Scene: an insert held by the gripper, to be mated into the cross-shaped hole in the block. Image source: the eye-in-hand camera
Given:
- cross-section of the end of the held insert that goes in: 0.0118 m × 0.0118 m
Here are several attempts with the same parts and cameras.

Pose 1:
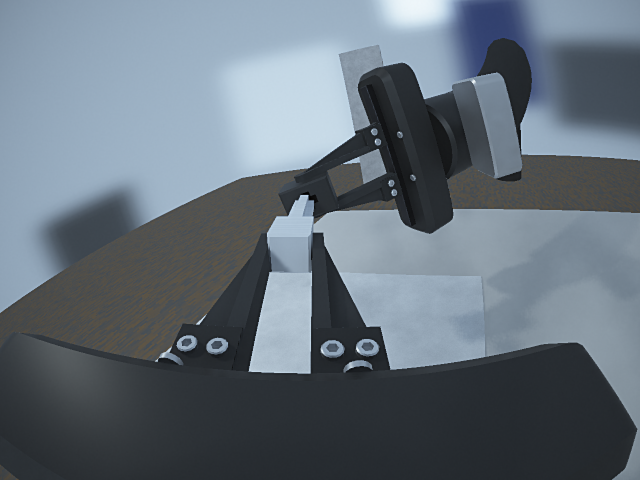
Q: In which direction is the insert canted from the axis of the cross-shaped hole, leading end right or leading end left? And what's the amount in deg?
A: 1° right
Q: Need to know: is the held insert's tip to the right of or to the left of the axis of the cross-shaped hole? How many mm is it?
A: 2 mm left
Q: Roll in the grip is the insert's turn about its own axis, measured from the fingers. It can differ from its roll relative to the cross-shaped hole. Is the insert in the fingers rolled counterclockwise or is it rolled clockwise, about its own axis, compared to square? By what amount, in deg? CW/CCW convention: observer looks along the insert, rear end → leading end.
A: 0°
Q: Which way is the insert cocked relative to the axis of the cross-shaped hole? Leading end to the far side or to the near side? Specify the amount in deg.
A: 2° to the far side
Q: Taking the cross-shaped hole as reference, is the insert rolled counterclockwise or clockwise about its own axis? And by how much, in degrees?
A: 21° clockwise

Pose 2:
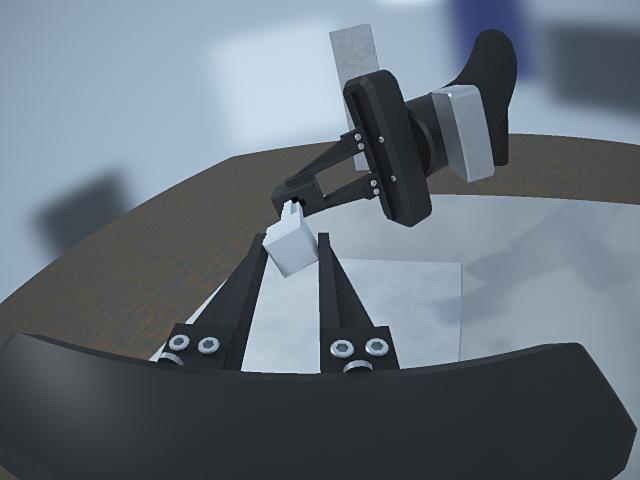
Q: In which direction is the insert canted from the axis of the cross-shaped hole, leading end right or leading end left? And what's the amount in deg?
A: 2° left
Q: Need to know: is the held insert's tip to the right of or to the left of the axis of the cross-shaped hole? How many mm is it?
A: 3 mm left
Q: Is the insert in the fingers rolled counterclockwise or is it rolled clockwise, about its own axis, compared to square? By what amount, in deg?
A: 28° counterclockwise
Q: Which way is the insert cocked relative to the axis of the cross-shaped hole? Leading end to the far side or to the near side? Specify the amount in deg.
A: 11° to the far side
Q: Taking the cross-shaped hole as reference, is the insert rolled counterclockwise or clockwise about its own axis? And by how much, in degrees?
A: 7° counterclockwise

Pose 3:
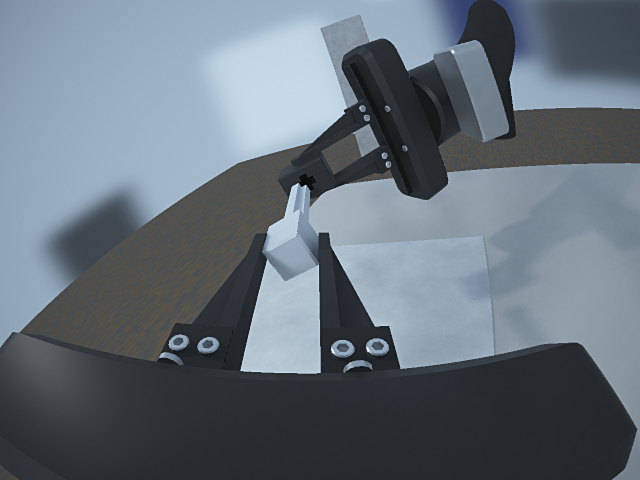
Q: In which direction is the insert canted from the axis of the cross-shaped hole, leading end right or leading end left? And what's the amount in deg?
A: 0°
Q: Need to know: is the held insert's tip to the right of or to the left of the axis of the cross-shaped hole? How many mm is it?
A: 3 mm left
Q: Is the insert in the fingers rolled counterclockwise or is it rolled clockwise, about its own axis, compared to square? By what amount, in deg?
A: 30° counterclockwise
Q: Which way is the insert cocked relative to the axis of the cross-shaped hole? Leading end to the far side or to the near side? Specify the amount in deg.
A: 0°
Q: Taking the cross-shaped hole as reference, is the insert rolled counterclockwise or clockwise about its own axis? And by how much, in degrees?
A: 3° counterclockwise

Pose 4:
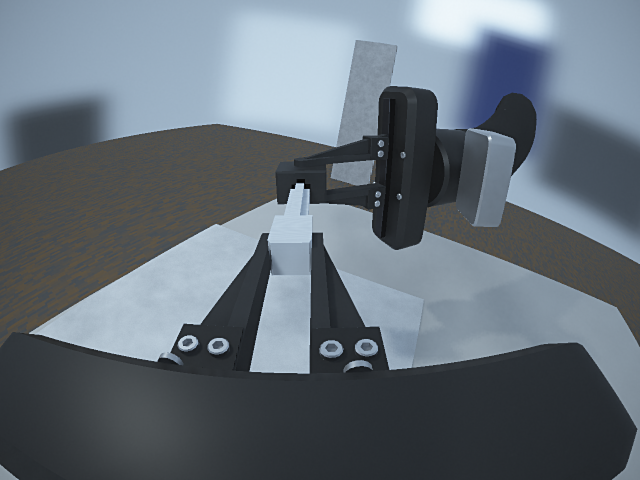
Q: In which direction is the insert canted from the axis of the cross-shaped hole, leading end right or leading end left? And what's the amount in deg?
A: 0°
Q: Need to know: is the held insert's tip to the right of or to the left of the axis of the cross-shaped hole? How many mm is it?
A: 0 mm
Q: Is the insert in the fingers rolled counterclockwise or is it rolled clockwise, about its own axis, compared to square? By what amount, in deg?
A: 0°
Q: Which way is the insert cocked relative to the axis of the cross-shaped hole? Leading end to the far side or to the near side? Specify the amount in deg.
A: 0°
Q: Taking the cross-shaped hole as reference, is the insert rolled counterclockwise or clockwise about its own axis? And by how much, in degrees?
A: 0°
